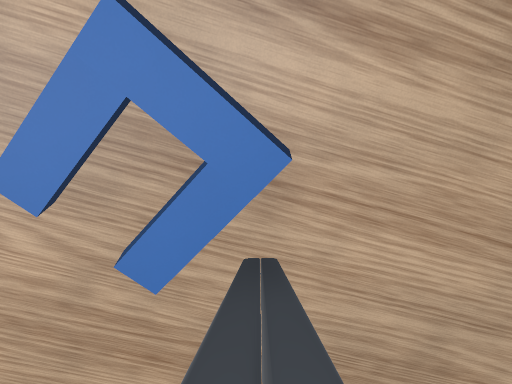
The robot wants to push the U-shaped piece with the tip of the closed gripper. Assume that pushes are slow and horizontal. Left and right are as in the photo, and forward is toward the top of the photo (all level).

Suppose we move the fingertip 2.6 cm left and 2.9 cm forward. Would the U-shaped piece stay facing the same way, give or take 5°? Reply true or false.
true

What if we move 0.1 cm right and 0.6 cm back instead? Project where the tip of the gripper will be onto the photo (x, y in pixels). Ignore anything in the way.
(261, 272)

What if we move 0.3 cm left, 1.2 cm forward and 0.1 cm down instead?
(253, 235)
